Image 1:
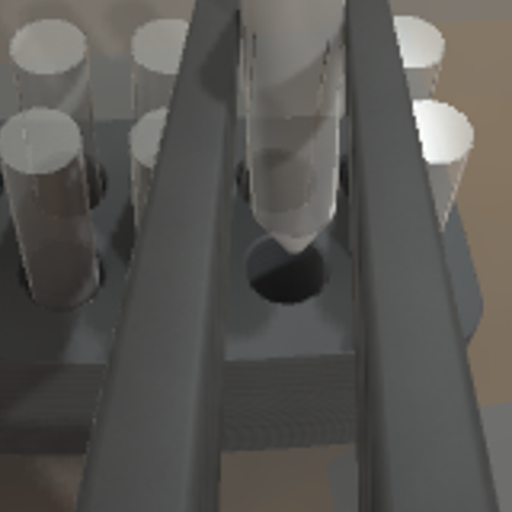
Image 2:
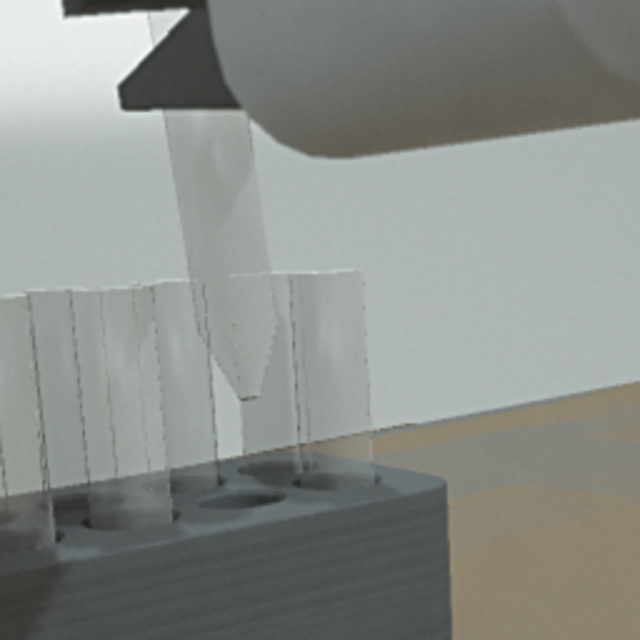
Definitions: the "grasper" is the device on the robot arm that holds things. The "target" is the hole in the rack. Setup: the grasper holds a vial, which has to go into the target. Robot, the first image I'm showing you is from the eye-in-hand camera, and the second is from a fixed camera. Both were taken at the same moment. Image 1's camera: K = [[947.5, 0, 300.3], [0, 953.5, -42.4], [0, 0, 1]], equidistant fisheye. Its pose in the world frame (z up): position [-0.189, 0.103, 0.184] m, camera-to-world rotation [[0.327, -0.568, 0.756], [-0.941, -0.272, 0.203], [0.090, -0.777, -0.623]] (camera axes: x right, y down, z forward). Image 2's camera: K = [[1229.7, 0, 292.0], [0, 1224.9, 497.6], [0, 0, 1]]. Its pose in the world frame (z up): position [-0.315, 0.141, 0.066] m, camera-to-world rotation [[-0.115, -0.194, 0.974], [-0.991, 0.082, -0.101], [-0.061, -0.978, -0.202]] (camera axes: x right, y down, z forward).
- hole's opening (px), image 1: [286, 267]
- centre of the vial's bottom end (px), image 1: [294, 245]
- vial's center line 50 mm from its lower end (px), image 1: [292, 48]
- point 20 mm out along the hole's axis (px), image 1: [294, 209]
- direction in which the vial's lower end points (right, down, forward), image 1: [0.00, 0.78, 0.63]
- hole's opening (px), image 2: [239, 499]
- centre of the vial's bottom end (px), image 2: [249, 398]
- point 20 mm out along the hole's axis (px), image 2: [232, 395]
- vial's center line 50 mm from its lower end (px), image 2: [206, 114]
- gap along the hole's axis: 20.0 mm
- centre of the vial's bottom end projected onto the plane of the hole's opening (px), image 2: [256, 505]
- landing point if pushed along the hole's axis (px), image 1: [285, 300]
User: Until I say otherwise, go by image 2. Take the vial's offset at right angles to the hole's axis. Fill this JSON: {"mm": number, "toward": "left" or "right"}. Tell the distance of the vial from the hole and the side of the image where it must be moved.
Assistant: {"mm": 3.0, "toward": "left"}
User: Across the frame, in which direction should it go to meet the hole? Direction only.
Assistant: left
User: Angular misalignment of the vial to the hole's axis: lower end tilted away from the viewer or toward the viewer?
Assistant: away
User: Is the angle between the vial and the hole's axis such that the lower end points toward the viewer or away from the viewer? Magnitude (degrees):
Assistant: away, 2.2°
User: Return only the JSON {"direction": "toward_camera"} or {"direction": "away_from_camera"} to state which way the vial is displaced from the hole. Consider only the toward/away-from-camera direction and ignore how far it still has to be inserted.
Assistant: {"direction": "toward_camera"}
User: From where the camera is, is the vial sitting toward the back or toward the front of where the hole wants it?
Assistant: front
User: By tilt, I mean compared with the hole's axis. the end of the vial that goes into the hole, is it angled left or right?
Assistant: right
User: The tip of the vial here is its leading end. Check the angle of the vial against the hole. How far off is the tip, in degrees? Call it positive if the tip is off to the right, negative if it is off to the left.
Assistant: +4.7°
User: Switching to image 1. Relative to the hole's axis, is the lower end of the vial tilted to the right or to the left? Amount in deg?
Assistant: right, 5.1°
